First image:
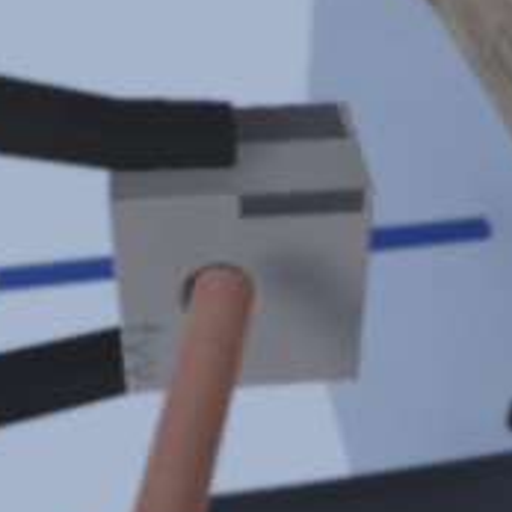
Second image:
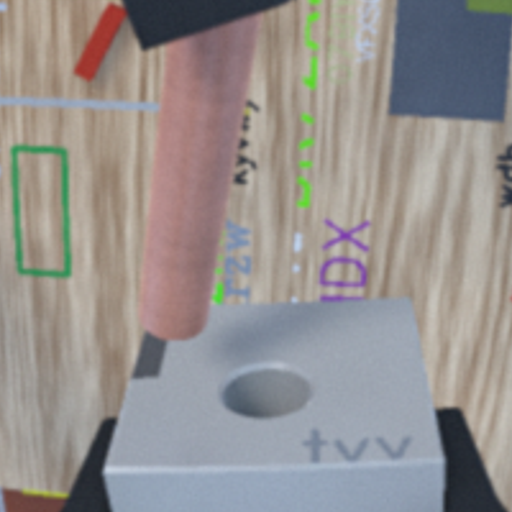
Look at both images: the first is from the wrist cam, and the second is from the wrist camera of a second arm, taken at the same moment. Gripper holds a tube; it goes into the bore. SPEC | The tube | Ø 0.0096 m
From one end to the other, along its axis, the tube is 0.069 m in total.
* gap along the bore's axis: 12.3 mm
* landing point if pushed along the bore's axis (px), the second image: x=183, y=389
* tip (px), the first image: x=226, y=286
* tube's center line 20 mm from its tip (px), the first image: x=198, y=395
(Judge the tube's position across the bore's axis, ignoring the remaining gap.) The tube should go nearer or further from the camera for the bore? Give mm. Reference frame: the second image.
Nearer, 2.1 mm.
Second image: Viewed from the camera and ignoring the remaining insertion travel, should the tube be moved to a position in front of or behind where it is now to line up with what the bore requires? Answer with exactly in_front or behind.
in_front
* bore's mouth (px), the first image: x=219, y=295
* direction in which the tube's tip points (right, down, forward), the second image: [-0.21, 0.78, 0.59]
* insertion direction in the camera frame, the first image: [-0.05, -0.62, 0.79]
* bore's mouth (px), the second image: x=266, y=389
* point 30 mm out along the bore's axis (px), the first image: x=232, y=423
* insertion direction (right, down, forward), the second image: [0.03, 0.93, 0.37]
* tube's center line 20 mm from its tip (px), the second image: x=188, y=201
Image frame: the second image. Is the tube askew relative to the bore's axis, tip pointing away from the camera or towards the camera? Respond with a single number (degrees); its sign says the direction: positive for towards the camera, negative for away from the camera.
-17.6
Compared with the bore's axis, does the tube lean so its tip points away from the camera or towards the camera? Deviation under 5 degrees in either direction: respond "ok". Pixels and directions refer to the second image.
away
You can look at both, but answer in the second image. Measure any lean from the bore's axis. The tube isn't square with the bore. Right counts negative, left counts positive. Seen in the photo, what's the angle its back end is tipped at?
-10.9°
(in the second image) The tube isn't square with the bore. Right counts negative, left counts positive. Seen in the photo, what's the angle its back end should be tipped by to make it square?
10.9°
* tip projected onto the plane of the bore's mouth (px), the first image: x=221, y=239
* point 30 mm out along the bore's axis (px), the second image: x=251, y=191
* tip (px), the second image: x=173, y=314
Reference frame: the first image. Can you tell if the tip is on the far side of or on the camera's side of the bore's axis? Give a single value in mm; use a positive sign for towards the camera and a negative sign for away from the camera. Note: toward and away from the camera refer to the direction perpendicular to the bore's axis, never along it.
11.9
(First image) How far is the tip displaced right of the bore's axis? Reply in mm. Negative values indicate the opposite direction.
1.3
